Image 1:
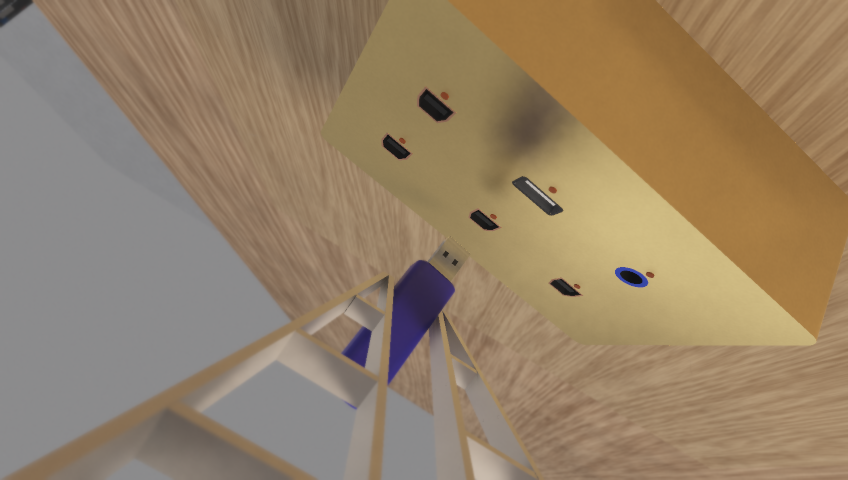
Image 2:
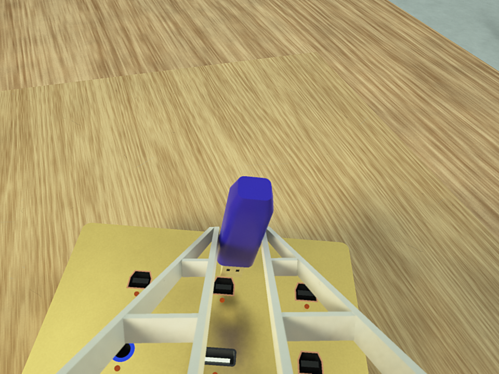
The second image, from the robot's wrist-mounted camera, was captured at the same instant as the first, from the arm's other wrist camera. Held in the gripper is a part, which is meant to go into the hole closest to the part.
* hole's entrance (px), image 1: (483, 221)
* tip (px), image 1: (455, 248)
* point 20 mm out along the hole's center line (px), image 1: (449, 273)
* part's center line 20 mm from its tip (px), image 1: (417, 298)
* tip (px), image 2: (231, 268)
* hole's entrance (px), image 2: (223, 285)
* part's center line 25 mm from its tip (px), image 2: (240, 235)
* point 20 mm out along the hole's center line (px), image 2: (225, 257)
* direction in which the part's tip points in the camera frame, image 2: [-0.17, 0.60, 0.79]
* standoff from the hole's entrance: 12.4 mm
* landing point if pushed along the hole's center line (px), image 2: (229, 284)
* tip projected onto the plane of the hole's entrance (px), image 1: (475, 216)
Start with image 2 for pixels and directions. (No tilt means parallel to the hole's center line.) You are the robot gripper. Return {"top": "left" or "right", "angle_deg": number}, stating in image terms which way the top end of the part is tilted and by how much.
{"top": "right", "angle_deg": 5}
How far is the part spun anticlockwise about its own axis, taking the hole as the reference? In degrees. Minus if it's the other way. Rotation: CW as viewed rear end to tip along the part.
4
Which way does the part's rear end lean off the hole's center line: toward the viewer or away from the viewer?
toward
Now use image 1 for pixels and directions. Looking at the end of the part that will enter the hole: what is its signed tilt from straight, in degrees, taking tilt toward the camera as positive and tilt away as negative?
-8°
